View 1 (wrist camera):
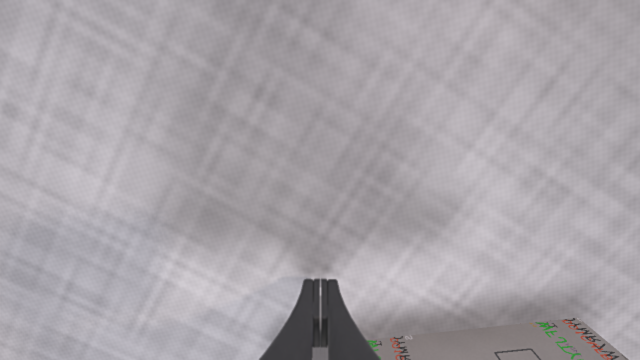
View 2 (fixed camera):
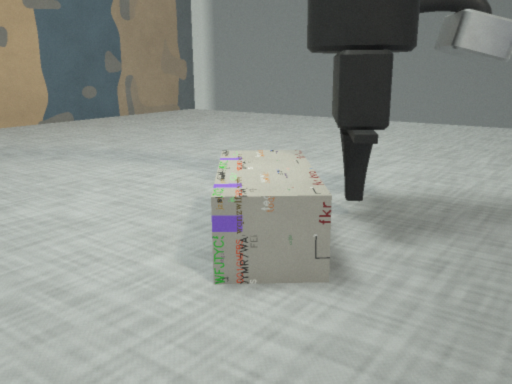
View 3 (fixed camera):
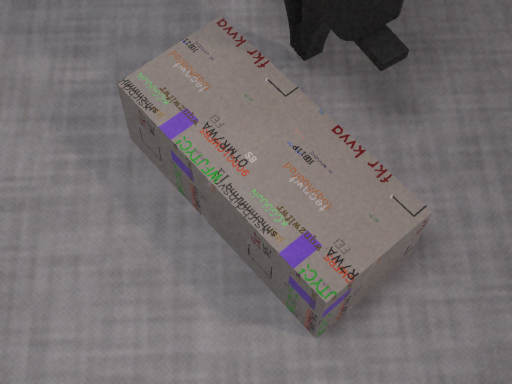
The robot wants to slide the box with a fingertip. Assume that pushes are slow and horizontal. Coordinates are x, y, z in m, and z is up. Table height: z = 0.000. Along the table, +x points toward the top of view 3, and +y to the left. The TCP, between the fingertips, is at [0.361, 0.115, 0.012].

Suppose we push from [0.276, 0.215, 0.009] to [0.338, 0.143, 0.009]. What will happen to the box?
It slides, and turns clockwise by about 45° (seen from above).
